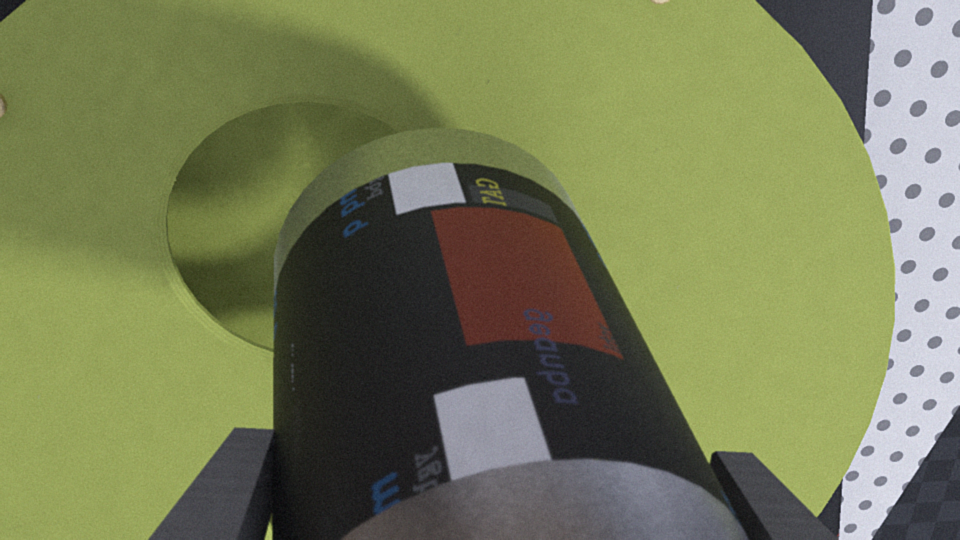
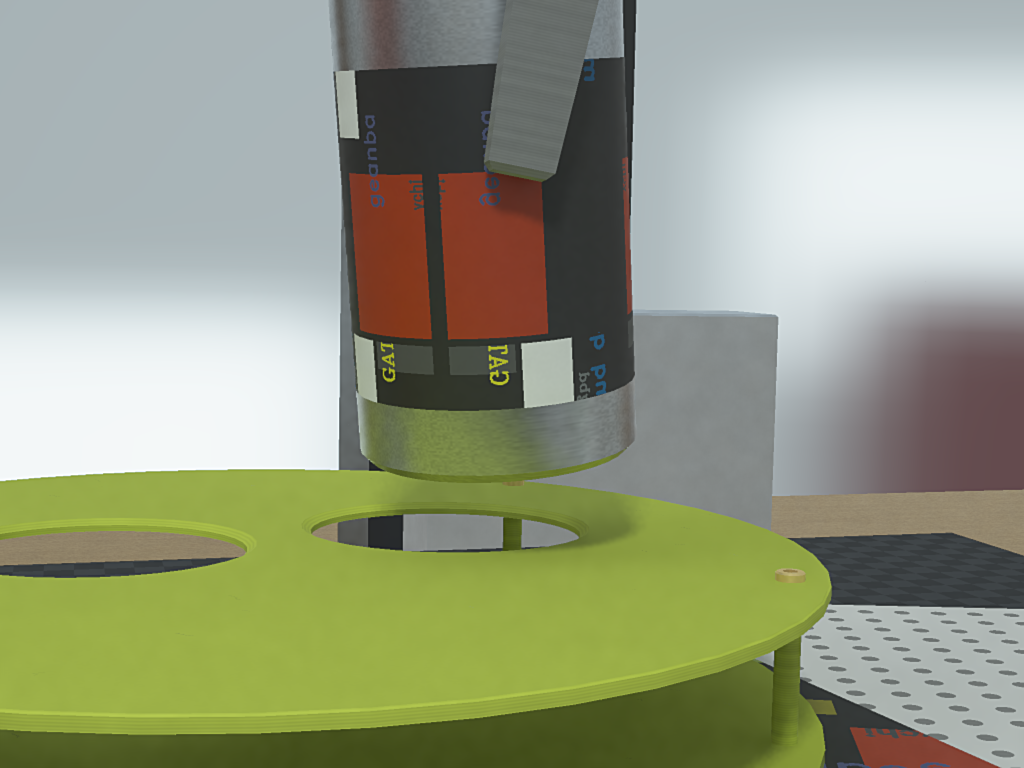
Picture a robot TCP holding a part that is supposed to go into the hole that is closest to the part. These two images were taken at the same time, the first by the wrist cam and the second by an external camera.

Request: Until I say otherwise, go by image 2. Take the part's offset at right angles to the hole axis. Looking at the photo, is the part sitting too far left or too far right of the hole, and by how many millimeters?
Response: Too far right, 11.0 mm
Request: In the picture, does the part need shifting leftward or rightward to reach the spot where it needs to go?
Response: It needs shifting leftward.
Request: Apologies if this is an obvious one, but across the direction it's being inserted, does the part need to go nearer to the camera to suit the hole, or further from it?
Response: further
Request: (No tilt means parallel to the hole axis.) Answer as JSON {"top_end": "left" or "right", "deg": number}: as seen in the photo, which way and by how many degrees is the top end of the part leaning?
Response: {"top_end": "left", "deg": 4}
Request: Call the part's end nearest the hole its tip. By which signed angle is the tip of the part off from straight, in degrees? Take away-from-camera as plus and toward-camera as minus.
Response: +7°
